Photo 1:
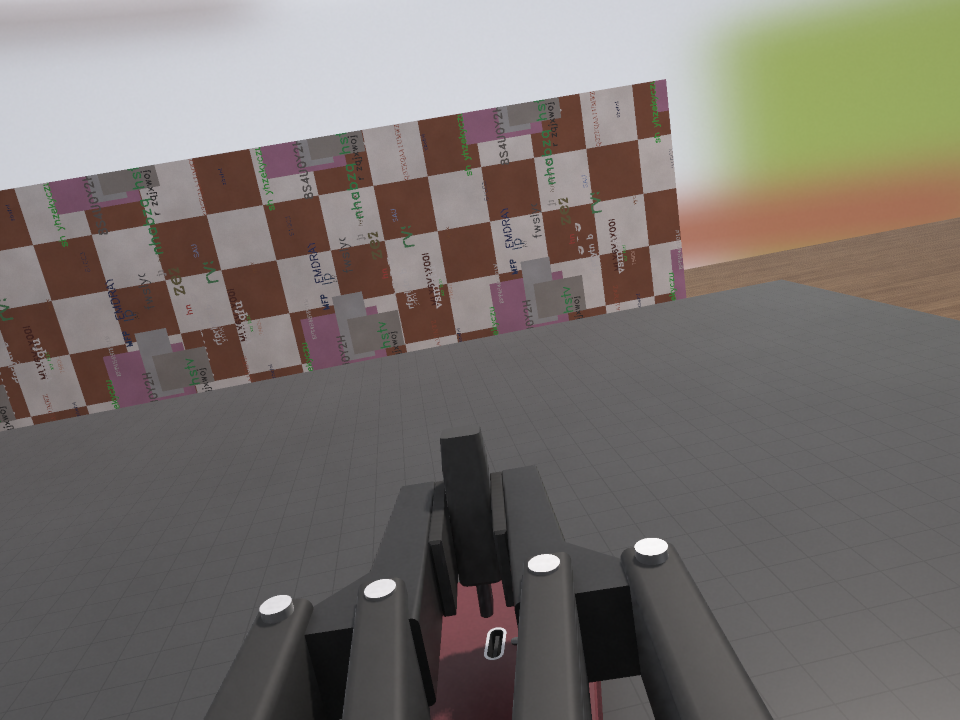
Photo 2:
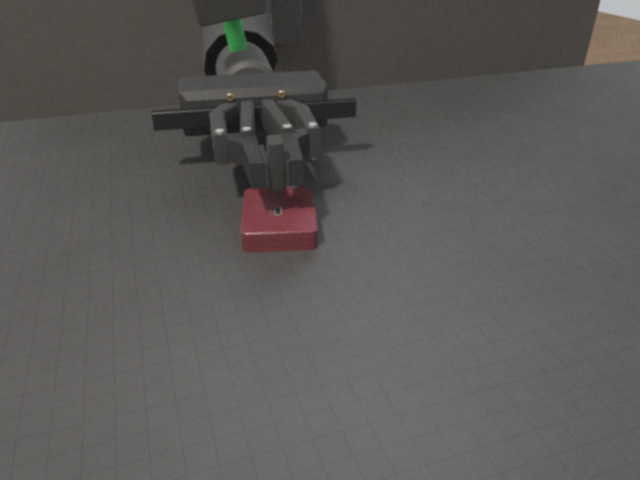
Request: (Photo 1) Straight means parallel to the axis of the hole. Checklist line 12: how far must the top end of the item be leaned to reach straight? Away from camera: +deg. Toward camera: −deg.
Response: -9°
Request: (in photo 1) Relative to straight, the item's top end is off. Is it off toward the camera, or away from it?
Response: away
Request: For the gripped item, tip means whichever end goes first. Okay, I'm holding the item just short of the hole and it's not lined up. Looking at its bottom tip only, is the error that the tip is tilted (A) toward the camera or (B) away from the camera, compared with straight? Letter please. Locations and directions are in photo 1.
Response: A
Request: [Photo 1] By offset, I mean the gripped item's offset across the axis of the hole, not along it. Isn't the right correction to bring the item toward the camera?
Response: No
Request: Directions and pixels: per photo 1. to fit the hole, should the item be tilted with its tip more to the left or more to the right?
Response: right
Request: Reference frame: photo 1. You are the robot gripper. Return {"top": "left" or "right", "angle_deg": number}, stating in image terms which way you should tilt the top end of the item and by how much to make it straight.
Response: {"top": "left", "angle_deg": 2}
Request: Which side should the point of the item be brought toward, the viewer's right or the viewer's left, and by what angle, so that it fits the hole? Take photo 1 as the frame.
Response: The viewer's right, 2°
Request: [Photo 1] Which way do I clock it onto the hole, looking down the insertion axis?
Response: Clockwise
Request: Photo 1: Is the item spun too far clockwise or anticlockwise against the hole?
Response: anticlockwise
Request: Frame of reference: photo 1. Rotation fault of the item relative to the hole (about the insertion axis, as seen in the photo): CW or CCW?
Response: CCW
